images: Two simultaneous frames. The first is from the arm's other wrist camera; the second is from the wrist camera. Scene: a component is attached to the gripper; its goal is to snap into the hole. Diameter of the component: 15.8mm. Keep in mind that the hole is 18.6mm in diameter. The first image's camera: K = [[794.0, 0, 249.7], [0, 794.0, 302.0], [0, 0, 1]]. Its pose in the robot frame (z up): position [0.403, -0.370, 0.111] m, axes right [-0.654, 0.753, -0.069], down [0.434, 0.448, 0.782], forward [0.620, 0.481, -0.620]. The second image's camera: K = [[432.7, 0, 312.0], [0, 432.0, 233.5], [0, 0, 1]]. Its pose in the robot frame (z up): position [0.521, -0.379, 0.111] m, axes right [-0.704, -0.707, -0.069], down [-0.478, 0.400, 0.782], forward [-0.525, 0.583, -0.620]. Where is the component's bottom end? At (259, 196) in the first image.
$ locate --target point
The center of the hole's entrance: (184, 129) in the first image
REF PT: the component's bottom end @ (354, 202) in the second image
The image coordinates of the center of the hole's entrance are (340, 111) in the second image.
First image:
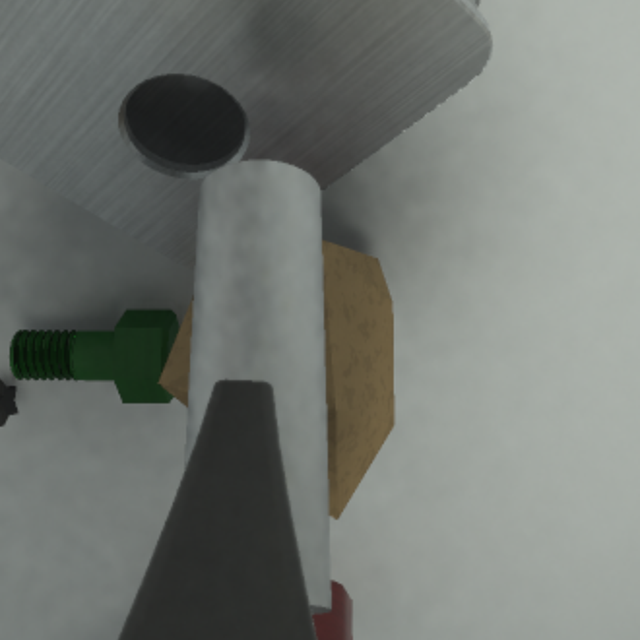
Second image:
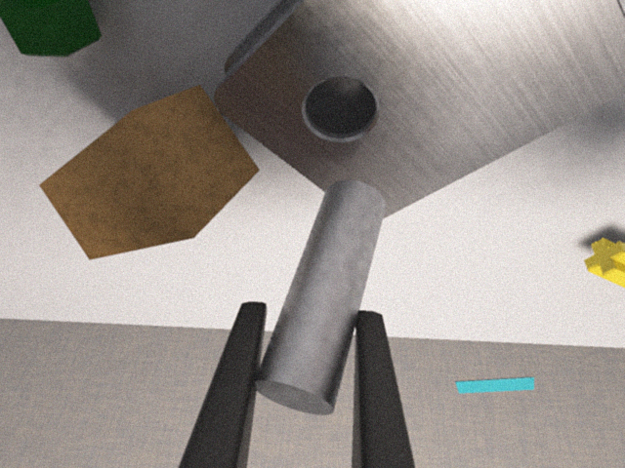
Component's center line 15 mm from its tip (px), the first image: (258, 299)
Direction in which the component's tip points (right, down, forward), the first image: [0.02, -0.90, 0.44]
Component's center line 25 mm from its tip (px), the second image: (328, 285)
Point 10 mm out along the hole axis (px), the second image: (339, 136)
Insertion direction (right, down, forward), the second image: [0.07, -0.78, 0.62]
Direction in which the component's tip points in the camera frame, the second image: [0.29, -0.77, 0.57]
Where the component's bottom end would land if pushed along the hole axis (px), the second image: (355, 151)
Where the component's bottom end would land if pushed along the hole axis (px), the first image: (268, 102)

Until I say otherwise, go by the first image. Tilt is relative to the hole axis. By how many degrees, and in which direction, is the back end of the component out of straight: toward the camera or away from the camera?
12°, away from the camera

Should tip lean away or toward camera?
away

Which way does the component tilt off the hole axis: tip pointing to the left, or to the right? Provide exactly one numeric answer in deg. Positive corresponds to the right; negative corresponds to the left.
-5

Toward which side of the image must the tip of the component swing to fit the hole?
Right

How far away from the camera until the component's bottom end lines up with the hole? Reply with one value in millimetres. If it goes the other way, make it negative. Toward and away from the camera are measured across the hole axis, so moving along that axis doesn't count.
7.4

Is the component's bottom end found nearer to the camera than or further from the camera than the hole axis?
Nearer

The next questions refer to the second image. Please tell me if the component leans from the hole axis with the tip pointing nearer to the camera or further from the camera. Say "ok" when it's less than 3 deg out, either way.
ok
